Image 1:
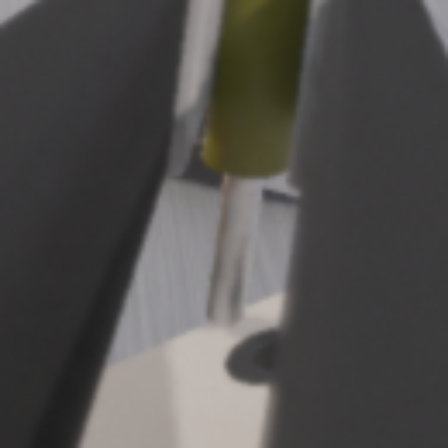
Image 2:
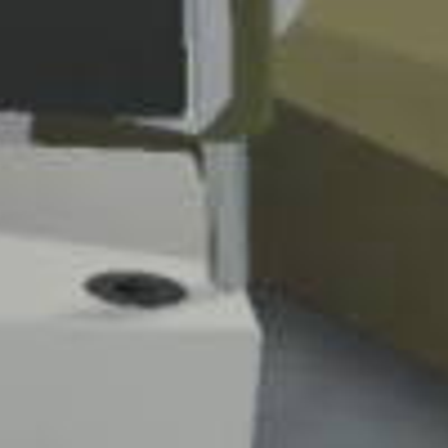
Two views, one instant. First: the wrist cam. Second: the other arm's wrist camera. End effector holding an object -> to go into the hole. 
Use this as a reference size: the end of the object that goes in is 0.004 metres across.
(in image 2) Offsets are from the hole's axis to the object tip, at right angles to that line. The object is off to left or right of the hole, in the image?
Right
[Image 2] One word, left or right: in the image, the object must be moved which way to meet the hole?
left
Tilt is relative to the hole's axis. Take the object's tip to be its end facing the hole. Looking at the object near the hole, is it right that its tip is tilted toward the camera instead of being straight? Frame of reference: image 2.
No
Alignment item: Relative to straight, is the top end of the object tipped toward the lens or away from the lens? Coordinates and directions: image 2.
The top end is tipped 15.0° toward the lens.
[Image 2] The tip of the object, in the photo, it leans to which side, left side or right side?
right
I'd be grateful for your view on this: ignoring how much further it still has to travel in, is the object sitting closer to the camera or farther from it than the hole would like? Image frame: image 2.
farther
